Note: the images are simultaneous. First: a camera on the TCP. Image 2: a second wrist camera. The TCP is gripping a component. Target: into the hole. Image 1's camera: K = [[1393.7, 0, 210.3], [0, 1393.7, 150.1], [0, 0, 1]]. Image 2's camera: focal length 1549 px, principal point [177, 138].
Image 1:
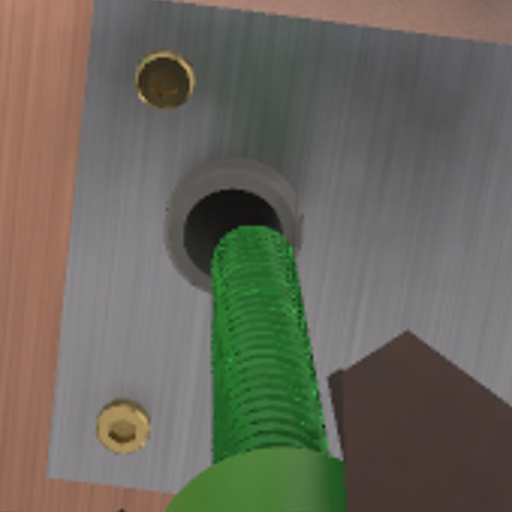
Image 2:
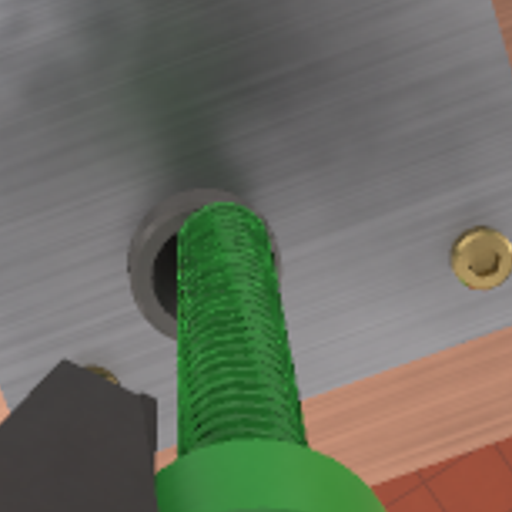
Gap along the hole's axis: 0.0 cm

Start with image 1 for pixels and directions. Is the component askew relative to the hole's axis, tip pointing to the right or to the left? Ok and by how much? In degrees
1.8° left
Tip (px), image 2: [223, 244]
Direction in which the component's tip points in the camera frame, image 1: [0.00, -0.25, 0.97]
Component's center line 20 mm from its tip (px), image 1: [264, 380]
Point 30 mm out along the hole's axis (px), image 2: [263, 504]
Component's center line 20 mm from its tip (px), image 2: [235, 371]

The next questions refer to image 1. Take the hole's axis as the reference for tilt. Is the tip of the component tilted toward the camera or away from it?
away
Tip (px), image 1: [253, 263]
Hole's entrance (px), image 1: [232, 235]
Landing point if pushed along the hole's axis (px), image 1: [253, 261]
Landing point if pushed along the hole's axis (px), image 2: [223, 243]
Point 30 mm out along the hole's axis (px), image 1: [222, 457]

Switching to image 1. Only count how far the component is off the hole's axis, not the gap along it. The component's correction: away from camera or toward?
Toward the camera.

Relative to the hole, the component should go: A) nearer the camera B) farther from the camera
A
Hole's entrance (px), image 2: [206, 275]

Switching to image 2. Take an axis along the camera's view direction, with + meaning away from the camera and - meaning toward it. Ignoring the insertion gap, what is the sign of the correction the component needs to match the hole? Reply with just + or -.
+

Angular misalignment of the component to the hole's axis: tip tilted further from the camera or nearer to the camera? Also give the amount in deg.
1.2° further

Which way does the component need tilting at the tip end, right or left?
Left

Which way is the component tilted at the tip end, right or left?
Right
